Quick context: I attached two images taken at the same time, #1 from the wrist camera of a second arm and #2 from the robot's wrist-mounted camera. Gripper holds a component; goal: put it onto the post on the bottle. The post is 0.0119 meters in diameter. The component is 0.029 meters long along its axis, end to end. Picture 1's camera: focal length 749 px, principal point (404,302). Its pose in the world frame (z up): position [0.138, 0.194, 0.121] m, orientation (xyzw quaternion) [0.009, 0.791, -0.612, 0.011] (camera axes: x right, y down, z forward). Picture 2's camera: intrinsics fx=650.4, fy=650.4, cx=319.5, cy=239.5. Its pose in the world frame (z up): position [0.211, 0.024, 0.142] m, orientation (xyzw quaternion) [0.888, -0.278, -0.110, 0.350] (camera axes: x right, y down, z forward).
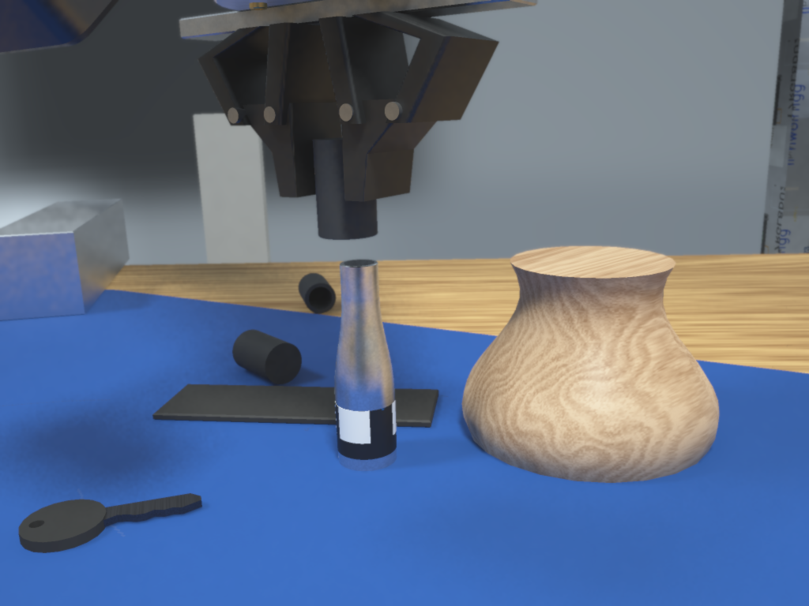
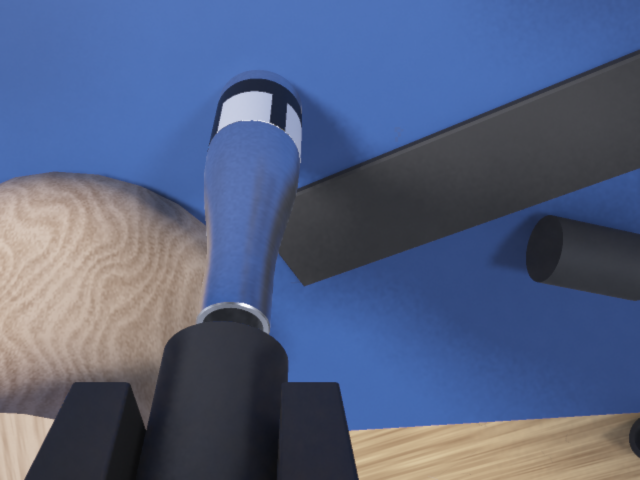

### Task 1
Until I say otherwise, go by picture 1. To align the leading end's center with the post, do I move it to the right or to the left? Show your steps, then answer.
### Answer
Leading end at (348,234), post at (358,262)
Gap along the axis ≈ 9.3 mm
Pushed straight on, it lands at (349,265)
Its miss has a component of 9.3 px to the left
Scale that way ≈ 3.25 px/mm
Offset = 9.3 / 3.25 = 2.9 mm
Answer: right
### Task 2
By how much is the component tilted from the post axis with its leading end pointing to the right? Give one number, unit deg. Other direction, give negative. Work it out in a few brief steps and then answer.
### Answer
Leading end at (348,234)
10 mm back along its center line: (346,202)
If it were straight, that would be at (346,202)
The difference has a component of 0.0 px to the left
At about 3.34 px/mm, that's 0.0 / 3.34 = 0.0 mm
Its back end leans asin(0.0 / 10) = 0° that way
Answer: 0
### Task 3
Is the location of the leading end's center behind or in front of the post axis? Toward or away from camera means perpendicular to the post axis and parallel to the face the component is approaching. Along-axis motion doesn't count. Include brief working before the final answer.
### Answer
Picture 1: leading end at (348,234), post at (358,262)
Picture 2: leading end at (226,359), post at (232,327)
Let g be the gap along the axis, d the offset away from picture 1's camera, and s the offset to the right in picture 1
s ≈ -2.9 mm
In picture 1 it looks 8.6 mm out along the axis: 0.98 g + 0.2 d = 8.6
In picture 2 it looks -0.4 mm across the axis (right is positive): 0.75 d - 0.66 s = -0.4
Solving: g = 9.4 mm, d = -3.1 mm
Answer: in front
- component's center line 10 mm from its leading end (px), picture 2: (218,420)
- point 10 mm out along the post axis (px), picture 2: (226,380)
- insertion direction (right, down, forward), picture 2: [0.00, -0.68, 0.73]
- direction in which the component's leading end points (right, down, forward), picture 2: [0.00, -0.68, 0.73]
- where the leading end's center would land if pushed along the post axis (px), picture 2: (232,310)
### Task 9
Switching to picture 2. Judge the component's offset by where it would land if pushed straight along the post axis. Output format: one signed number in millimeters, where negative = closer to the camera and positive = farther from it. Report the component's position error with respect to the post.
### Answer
-4.1
